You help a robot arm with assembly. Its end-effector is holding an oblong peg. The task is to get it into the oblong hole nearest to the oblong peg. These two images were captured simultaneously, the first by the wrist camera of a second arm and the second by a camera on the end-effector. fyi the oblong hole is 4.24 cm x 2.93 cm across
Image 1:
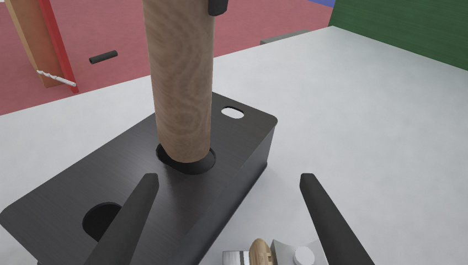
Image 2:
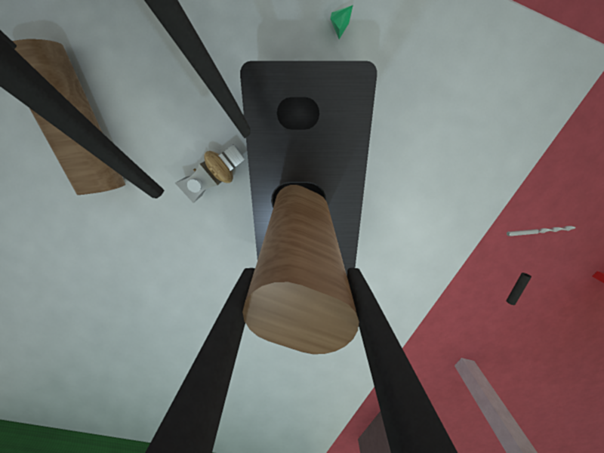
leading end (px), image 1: [183, 141]
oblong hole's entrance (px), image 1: [185, 153]
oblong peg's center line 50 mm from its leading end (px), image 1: [180, 74]
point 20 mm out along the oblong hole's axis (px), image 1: [185, 131]
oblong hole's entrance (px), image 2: [298, 201]
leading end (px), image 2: [302, 206]
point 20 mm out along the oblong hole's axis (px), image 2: [298, 210]
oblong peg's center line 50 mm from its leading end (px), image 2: [301, 236]
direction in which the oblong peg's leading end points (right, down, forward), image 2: [0.00, -0.43, 0.90]
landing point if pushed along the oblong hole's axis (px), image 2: [302, 202]
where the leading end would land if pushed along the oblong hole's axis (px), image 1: [184, 151]
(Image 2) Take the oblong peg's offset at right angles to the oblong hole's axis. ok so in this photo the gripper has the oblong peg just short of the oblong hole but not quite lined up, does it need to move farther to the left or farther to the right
farther to the left
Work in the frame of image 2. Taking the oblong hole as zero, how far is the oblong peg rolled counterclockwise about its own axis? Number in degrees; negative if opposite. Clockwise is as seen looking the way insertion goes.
-25
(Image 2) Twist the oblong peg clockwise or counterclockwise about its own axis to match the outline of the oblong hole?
counterclockwise
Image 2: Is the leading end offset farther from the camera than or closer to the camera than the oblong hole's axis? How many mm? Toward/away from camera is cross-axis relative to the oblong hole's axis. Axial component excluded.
farther, 1 mm
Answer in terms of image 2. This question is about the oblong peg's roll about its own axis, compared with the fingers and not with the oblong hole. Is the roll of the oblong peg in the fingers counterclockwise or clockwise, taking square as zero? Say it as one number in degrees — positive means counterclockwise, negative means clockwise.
-25
